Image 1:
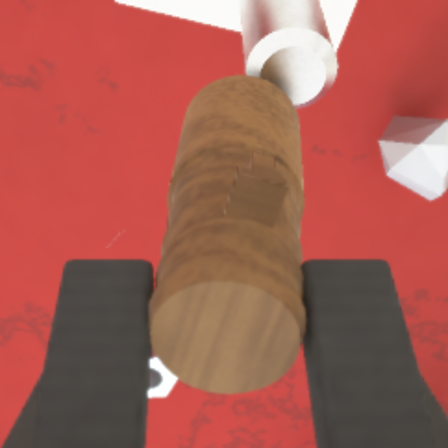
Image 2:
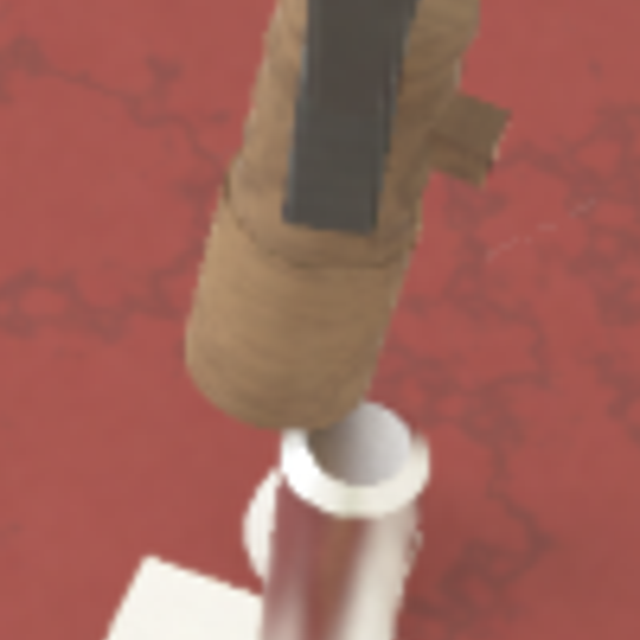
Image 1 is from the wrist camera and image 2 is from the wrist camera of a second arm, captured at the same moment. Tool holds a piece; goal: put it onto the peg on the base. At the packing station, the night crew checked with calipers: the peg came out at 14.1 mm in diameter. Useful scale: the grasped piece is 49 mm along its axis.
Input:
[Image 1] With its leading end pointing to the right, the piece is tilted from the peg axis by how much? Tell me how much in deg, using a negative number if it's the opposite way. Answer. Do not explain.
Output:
4

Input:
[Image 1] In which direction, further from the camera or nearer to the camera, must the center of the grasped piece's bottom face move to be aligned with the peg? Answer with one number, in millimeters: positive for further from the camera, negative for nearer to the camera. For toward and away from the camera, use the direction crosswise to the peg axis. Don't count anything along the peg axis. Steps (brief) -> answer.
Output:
Image 1: leading end at (241, 128), peg at (292, 76)
Image 2: leading end at (277, 360), peg at (357, 443)
Let g be the gap along the axis, d the offset away from image 1's camera, and s the offset to the right in image 1
s ≈ -8.9 mm
In image 1 it looks 6.2 mm out along the axis: 0.49 g + 0.87 d + 0.07 s = 6.2
In image 2 it looks 6.5 mm out along the axis: 0.59 g - 0.18 d - 0.79 s = 6.5
Solving: g = 1.3 mm, d = 7.1 mm
Answer: -7.1

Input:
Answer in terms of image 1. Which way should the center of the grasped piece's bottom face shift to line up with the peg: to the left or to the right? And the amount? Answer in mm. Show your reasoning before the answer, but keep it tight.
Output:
Leading end at (241, 128), peg at (292, 76)
Gap along the axis ≈ 1.3 mm
Pushed straight on, it lands at (241, 124)
Its miss has a component of 57.6 px to the left
Scale that way ≈ 6.48 px/mm
Offset = 57.6 / 6.48 = 8.9 mm
Answer: right, 8.9 mm

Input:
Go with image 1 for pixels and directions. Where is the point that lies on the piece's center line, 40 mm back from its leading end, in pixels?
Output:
(229, 286)

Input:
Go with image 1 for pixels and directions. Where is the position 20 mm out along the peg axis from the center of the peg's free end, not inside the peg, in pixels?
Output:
(307, 150)

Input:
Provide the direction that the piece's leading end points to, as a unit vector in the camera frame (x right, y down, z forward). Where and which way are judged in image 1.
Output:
[0.08, -0.55, 0.83]

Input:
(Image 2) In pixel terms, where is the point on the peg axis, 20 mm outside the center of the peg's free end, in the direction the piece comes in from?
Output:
(380, 312)

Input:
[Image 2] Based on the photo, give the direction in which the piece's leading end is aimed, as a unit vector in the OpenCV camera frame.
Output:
[-0.16, 0.59, 0.79]

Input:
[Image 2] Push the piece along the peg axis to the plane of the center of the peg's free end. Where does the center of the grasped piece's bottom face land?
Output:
(276, 368)
